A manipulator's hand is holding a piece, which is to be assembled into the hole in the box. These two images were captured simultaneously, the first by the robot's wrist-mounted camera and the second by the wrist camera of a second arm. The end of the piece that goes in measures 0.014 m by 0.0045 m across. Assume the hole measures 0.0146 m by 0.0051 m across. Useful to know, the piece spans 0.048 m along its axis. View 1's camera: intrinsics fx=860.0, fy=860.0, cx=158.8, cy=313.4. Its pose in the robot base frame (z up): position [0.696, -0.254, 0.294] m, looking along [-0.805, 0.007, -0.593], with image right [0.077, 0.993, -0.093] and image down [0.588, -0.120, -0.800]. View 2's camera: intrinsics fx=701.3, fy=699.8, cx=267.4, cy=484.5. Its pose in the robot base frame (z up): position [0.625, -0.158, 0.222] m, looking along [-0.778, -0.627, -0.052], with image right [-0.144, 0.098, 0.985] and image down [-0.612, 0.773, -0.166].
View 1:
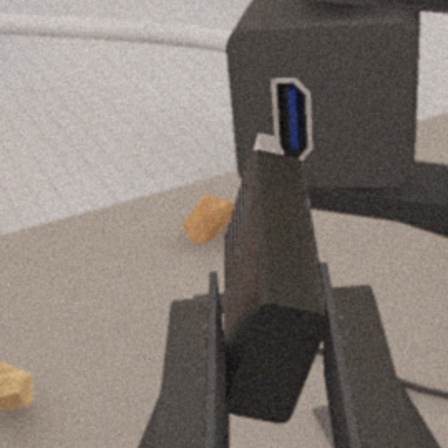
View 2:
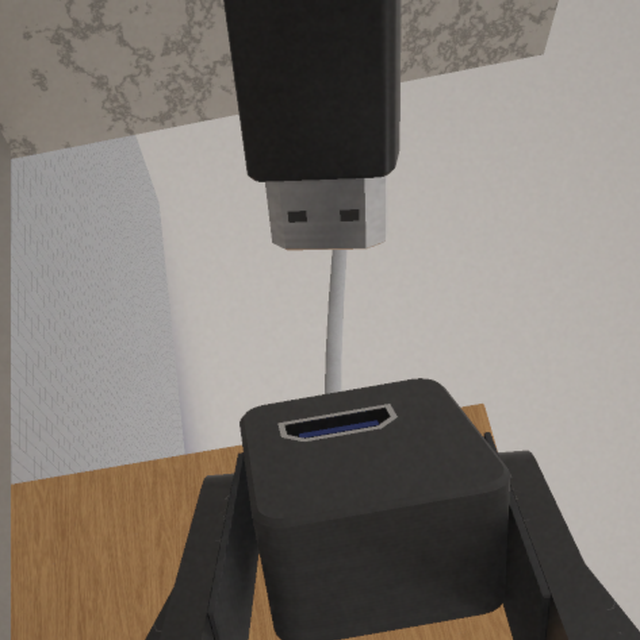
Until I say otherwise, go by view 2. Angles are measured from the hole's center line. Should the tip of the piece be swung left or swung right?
It should be swung right.
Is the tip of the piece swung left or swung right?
It's swung left.
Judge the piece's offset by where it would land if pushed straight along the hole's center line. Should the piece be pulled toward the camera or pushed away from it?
pulled
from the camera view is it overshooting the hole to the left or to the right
to the right
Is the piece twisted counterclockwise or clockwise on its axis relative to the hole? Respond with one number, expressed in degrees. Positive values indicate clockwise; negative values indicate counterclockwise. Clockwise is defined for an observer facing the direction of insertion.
19.6
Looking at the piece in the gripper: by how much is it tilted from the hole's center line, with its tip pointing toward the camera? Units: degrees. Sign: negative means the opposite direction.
-11.4
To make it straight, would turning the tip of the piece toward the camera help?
Yes
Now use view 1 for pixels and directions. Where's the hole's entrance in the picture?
x=292, y=121
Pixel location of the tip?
x=260, y=176
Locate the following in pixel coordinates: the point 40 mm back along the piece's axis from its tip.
x=271, y=323
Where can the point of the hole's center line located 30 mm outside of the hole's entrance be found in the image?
x=265, y=200
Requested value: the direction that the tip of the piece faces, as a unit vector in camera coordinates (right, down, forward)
[0.06, -0.57, 0.82]
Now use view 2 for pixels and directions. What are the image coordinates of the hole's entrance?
x=338, y=424
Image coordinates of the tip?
x=328, y=242
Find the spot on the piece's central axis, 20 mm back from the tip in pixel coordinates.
x=317, y=57
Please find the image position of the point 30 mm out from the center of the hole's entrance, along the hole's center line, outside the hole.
x=314, y=197
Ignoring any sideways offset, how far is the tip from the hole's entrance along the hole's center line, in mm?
24 mm
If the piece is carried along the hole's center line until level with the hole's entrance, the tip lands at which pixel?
x=345, y=417
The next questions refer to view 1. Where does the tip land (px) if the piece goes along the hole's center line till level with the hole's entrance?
x=283, y=115
